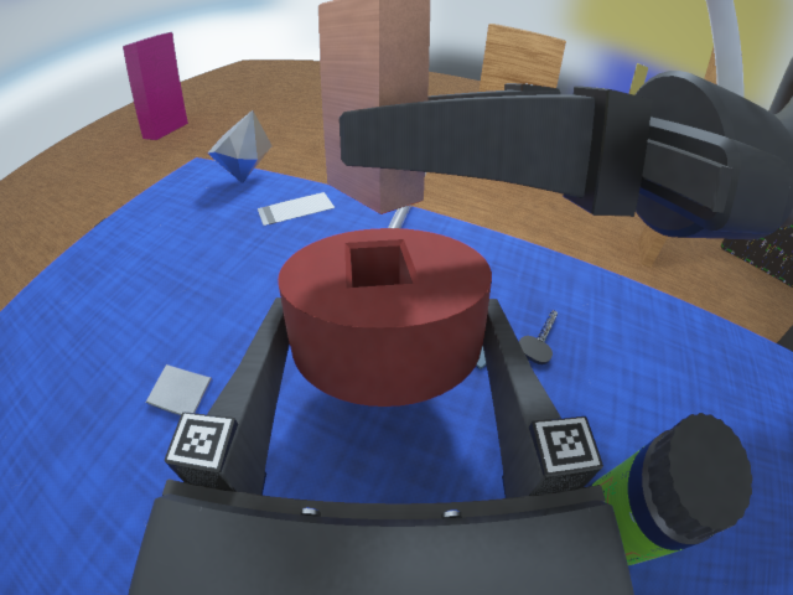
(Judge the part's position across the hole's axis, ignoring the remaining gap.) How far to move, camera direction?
7.9 mm away from the camera.
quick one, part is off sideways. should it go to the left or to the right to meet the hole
to the right
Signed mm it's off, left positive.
1.2 mm
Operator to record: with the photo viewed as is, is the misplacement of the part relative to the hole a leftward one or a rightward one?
Leftward
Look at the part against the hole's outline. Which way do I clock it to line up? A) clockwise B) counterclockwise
A
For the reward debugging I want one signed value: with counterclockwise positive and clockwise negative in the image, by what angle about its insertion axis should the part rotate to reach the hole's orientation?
-31.0°
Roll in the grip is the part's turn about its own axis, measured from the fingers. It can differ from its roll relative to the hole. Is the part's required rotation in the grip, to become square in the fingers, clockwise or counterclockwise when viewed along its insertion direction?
Clockwise
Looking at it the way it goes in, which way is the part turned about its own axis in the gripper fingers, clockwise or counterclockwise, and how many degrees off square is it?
31.0° counterclockwise
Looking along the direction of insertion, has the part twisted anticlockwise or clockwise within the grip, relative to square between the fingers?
anticlockwise
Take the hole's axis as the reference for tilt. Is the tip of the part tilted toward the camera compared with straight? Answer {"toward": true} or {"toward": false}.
{"toward": false}
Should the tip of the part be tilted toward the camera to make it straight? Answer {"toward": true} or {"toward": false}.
{"toward": true}
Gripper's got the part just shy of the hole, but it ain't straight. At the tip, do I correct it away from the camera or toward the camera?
Toward
